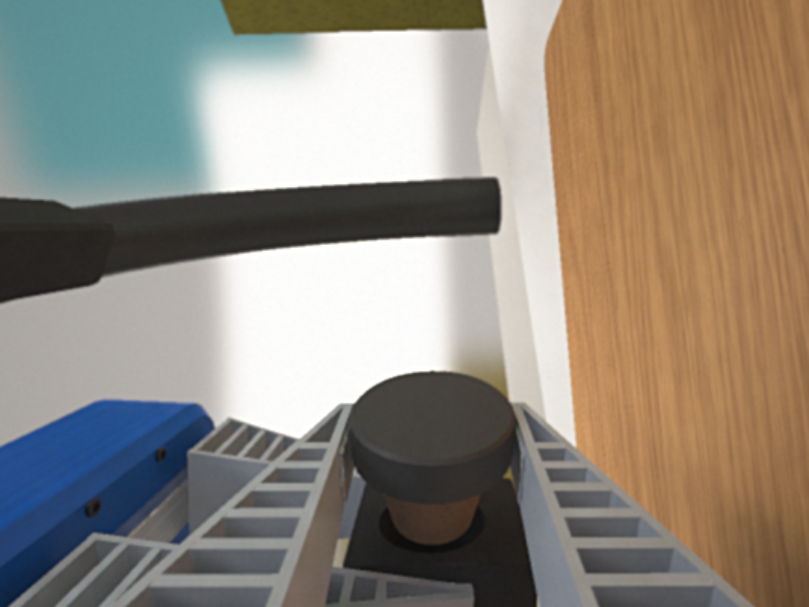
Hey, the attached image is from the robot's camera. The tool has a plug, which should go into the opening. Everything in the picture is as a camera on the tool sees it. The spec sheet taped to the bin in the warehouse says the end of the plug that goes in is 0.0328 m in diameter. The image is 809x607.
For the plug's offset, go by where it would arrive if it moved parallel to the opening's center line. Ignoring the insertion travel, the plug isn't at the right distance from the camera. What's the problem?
It's too close to the camera.

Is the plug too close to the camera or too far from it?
Too close

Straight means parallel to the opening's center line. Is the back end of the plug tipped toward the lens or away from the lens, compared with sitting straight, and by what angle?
Toward the lens, 13.3°

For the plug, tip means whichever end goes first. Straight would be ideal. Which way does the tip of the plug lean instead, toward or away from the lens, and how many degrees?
Away from the lens, 13.3°

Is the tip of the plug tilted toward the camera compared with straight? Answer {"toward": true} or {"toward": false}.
{"toward": false}
